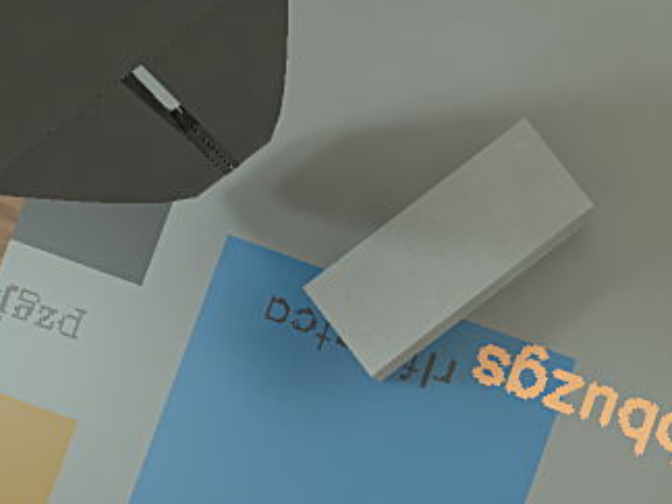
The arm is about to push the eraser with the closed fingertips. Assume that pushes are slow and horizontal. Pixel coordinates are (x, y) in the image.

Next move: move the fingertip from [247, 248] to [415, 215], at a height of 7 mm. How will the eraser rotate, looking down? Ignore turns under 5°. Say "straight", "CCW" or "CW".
straight
